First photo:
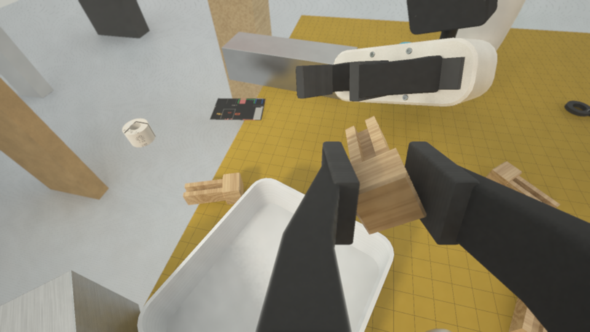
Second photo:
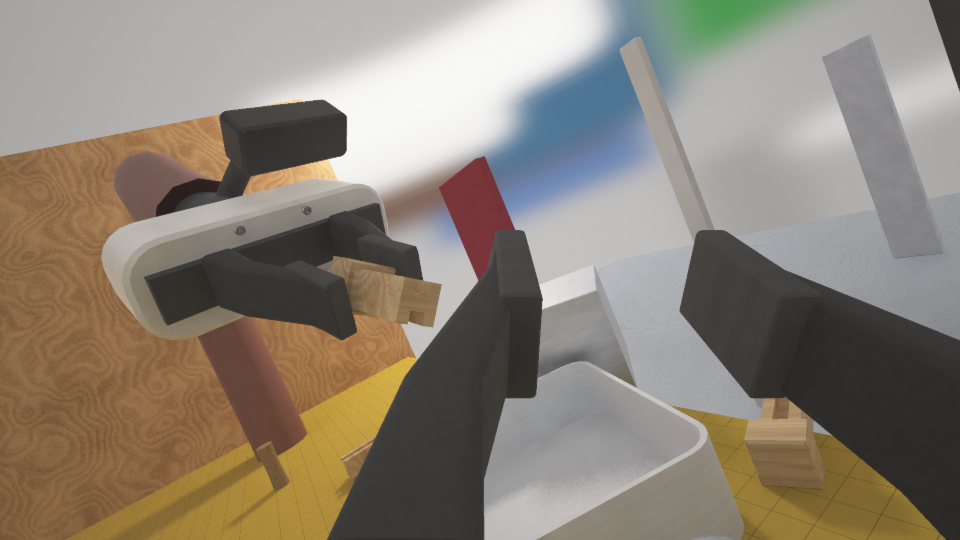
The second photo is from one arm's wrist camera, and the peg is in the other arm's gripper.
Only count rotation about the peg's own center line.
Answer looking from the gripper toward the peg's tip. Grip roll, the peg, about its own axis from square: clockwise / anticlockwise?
Anticlockwise
